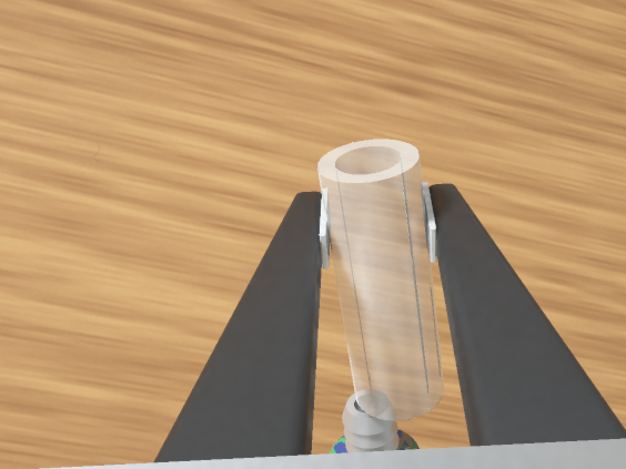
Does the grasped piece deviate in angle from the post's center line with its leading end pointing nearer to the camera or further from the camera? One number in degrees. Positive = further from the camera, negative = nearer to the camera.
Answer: 0
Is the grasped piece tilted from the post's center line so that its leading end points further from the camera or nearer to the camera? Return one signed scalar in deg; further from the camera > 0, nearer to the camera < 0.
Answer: 0
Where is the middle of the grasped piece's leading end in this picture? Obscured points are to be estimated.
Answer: (399, 391)
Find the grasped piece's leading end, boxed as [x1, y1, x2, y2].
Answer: [355, 363, 444, 421]
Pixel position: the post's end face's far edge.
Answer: (366, 389)
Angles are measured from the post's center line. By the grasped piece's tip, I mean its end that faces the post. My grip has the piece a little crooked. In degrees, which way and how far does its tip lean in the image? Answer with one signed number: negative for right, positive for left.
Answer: -2°
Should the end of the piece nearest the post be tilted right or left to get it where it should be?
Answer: left
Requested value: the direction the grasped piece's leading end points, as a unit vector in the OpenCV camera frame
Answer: [0.13, 0.89, 0.45]
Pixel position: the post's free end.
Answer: (367, 403)
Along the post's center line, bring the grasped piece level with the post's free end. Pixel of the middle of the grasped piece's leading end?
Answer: (400, 400)
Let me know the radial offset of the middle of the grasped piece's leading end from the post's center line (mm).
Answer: 6
